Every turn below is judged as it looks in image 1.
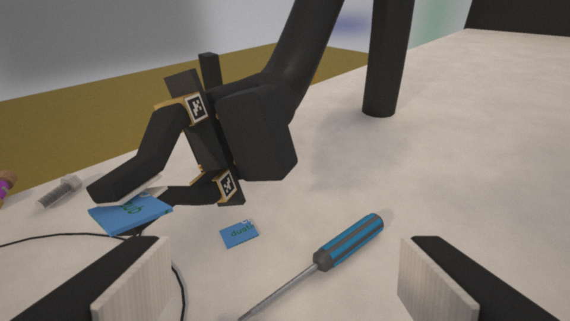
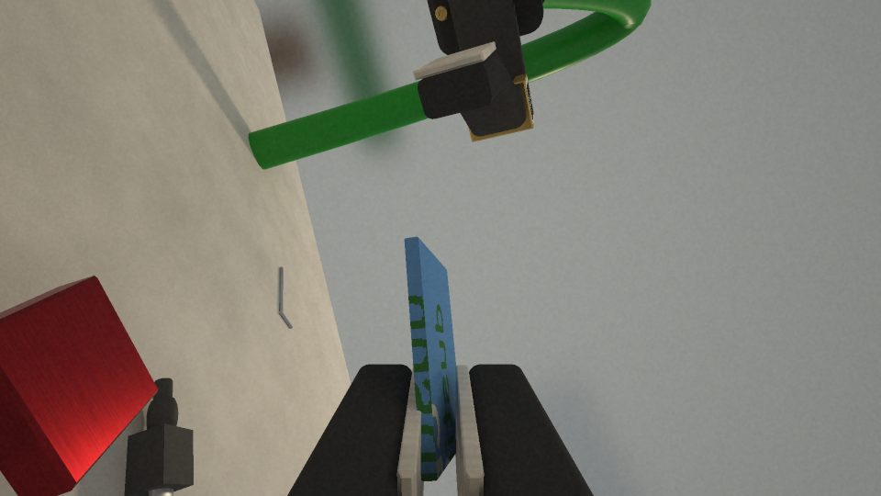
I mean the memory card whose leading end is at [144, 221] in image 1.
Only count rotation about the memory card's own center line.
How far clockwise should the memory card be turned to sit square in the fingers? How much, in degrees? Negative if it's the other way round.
-11
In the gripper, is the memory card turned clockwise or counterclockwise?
Clockwise
